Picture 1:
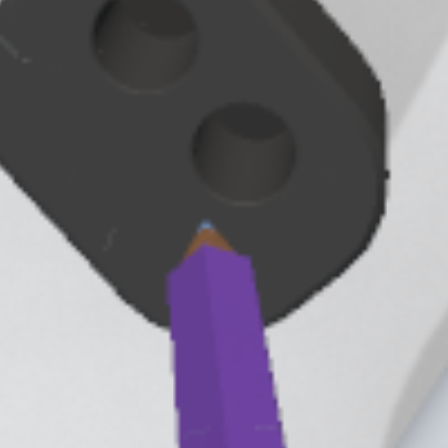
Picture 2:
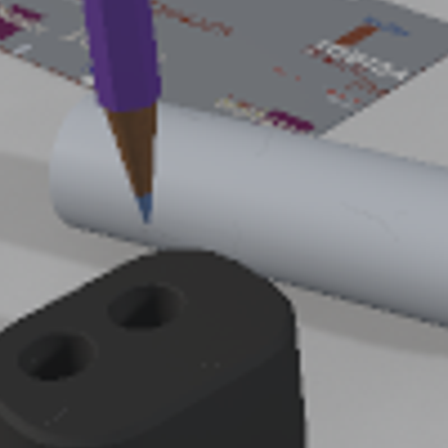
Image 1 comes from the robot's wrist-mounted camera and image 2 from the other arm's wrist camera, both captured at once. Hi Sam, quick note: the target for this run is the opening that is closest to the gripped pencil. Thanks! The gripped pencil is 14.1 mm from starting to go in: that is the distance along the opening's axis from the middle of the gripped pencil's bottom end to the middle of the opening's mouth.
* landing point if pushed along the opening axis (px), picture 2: (161, 316)
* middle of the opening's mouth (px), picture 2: (146, 305)
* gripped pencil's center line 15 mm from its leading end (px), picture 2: (130, 105)
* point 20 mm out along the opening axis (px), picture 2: (124, 169)
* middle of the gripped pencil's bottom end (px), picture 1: (205, 226)
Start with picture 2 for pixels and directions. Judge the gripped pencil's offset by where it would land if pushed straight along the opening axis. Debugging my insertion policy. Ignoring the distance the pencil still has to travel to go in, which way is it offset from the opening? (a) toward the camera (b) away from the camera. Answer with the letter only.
a
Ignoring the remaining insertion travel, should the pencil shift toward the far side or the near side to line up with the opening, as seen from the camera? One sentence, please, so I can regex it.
It should shift toward the far side.
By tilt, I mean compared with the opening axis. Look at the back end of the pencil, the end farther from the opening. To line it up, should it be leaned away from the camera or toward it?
Toward it
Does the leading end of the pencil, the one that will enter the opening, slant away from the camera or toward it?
toward
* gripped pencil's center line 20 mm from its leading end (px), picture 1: (215, 307)
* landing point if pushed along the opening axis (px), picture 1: (217, 176)
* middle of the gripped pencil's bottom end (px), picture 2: (147, 221)
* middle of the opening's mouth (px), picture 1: (244, 154)
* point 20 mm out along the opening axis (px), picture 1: (229, 225)
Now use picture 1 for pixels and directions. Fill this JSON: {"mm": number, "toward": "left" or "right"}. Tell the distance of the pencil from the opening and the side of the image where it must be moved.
{"mm": 1.9, "toward": "right"}
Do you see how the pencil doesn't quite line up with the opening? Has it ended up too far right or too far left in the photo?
It's ended up too far left.
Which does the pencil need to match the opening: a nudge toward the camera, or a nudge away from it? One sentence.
It needs a nudge toward the camera.
